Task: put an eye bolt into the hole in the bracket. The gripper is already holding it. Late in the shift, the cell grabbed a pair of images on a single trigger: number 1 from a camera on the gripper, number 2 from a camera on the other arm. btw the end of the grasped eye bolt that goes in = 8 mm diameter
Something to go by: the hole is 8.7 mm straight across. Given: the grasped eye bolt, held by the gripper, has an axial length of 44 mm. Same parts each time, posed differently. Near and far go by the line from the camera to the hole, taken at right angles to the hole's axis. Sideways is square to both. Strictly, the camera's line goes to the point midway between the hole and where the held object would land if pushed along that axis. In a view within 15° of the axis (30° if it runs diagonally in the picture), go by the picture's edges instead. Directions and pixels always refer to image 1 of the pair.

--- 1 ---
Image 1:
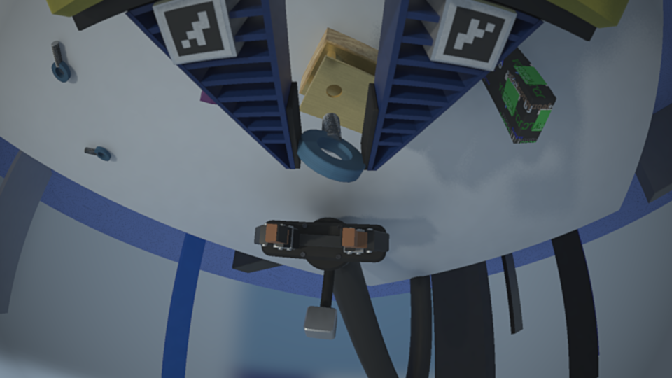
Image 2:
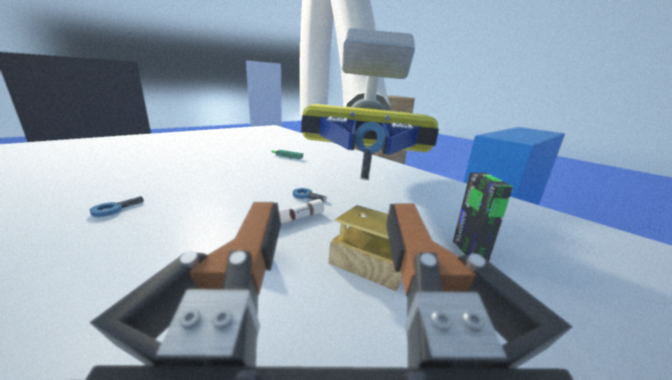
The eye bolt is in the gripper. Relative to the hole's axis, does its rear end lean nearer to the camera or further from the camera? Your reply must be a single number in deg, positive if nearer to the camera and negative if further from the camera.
20
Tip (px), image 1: (331, 120)

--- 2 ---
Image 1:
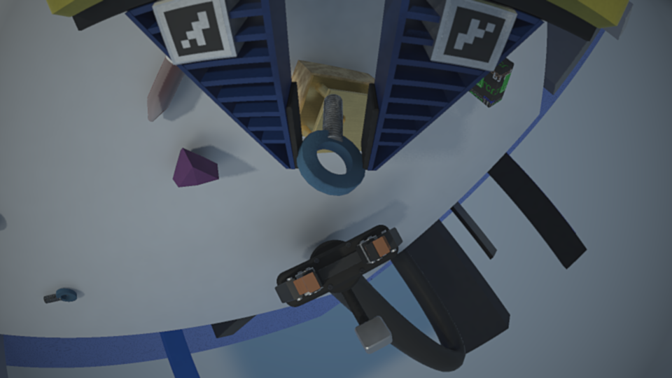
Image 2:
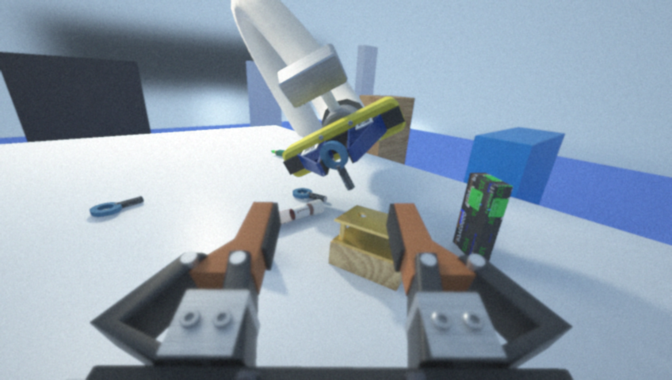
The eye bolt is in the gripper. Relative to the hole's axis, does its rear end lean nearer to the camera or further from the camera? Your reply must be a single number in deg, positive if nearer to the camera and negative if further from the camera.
14
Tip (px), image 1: (333, 100)

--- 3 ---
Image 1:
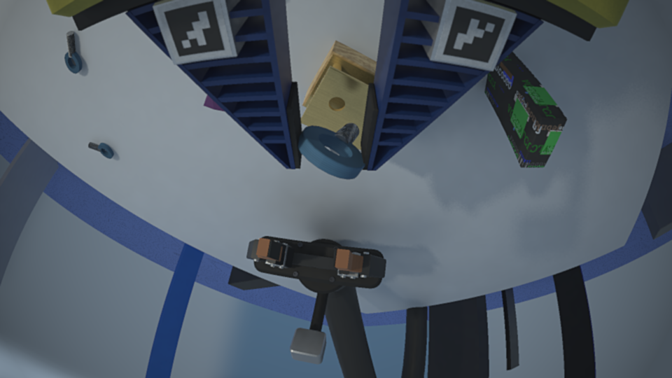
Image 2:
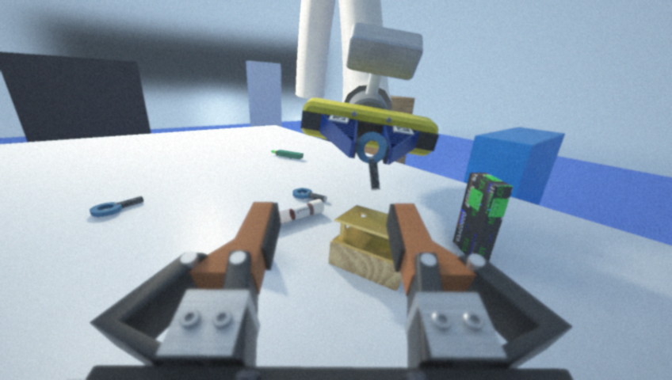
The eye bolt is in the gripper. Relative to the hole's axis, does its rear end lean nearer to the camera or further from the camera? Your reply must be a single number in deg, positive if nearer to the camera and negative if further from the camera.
23
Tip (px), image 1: (351, 130)

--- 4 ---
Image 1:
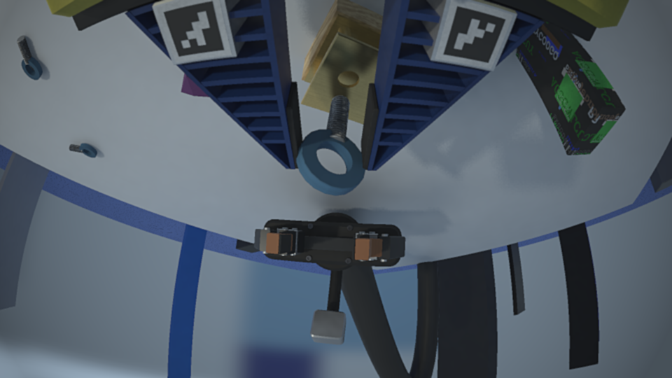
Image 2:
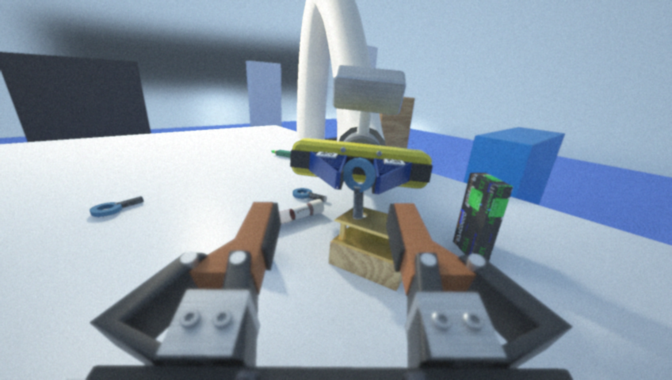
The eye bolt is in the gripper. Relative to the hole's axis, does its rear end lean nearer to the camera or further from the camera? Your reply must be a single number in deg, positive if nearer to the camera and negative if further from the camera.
4
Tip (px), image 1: (340, 102)
